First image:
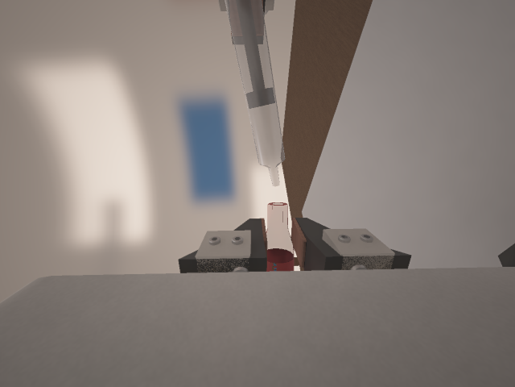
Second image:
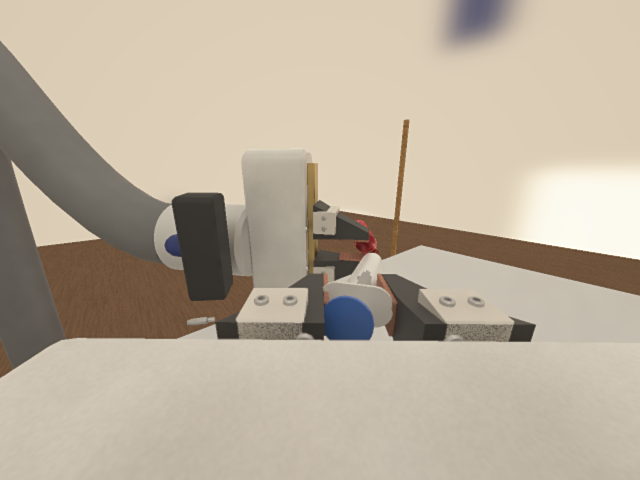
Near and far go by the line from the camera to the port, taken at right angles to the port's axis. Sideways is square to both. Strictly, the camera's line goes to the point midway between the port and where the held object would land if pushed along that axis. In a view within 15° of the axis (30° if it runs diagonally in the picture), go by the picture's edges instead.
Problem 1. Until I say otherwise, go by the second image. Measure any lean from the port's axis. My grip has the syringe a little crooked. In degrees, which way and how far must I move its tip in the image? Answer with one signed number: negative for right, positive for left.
9°
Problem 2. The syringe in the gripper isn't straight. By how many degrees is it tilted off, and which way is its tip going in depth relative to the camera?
19°, tip away from the camera
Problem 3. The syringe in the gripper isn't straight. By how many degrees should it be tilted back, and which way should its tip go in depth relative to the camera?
19°, tip toward the camera
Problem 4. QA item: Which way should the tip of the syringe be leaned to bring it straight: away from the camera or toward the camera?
The tip should be leaned 19° toward the camera.
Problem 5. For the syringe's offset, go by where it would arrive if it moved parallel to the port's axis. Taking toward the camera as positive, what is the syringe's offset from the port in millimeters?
1 mm
